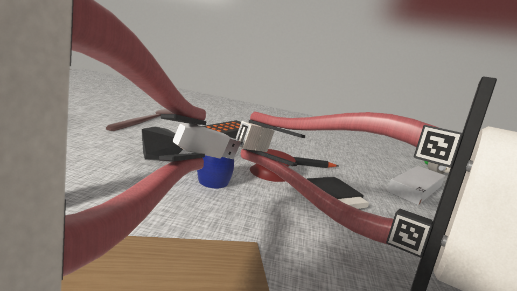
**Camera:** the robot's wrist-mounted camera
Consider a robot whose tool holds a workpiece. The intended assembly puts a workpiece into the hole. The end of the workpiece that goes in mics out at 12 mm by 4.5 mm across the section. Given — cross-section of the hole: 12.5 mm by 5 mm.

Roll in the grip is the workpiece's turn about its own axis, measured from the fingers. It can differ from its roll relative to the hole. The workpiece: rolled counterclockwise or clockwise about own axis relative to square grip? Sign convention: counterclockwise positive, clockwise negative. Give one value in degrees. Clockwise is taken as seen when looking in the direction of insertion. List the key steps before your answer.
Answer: Across its tip, its midline runs from [231, 158] to [239, 140]
Square in the fingers, that would run from [233, 158] to [236, 139]
So it's rolled about 20° clockwise
Answer: -20
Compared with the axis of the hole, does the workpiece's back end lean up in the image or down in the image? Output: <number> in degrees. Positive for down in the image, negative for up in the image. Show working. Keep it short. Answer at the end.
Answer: Tip at [235, 149]
30 mm back along its center line: [199, 139]
If it were straight, that would be at [200, 144]
The difference has a component of 4.7 px up in the image
At about 1.84 px/mm, that's 4.7 / 1.84 = 2.6 mm
Its back end leans asin(2.6 / 30) = 5° that way, so its tip points down in the image
Answer: -5
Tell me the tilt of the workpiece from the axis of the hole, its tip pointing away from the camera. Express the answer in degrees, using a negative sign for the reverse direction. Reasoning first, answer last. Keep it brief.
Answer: Tip at [235, 149]
30 mm back along its center line: [199, 139]
If it were straight, that would be at [200, 144]
The difference has a component of 1.2 px farther from the camera
At about 1.29 px/mm, that's 1.2 / 1.29 = 0.9 mm
Its back end leans asin(0.9 / 30) = 2° that way, so its tip points closer to the camera
Answer: -2
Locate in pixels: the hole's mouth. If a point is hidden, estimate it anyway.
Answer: [242, 134]
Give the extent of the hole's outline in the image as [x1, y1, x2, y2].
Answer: [236, 124, 248, 145]
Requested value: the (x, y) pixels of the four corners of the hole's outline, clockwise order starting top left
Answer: [242, 124], [248, 126], [241, 145], [236, 142]
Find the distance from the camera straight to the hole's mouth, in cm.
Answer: 19.5 cm
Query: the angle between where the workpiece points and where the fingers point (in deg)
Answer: 29°
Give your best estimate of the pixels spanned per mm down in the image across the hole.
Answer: 1.6
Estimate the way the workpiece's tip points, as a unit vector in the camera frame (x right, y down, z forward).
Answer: [0.58, 0.18, 0.79]
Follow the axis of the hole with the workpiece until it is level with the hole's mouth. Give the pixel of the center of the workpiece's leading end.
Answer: [238, 149]
